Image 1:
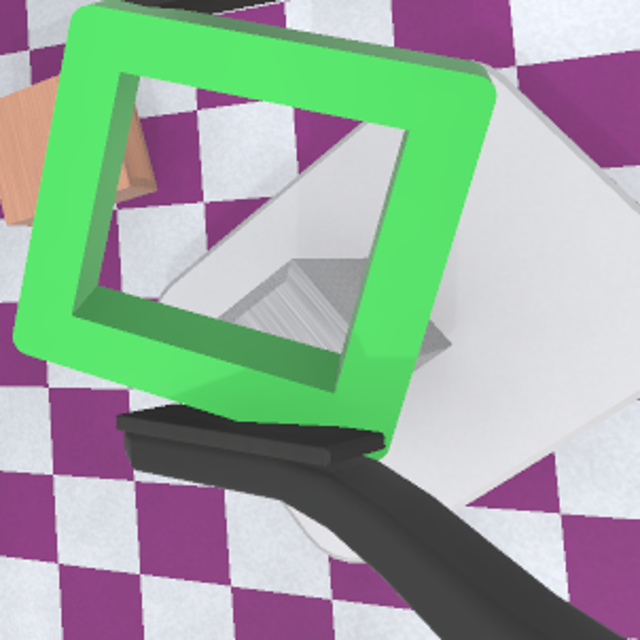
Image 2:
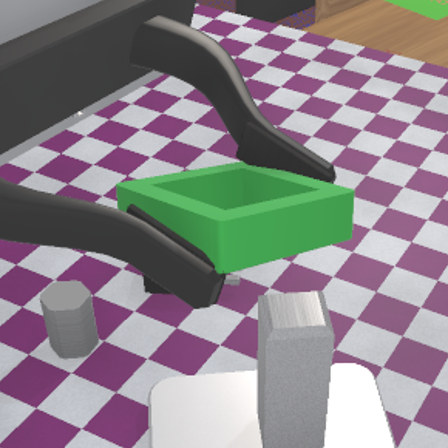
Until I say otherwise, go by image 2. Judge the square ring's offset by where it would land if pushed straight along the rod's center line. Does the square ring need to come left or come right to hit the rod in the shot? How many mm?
Right, 14.1 mm

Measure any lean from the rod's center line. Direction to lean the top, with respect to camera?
Toward the camera.

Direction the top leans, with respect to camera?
Away from the camera.

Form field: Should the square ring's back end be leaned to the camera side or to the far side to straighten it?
The back end should be leaned 19° to the camera side.

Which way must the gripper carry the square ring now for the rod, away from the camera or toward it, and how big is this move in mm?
Away from the camera, 11.7 mm.
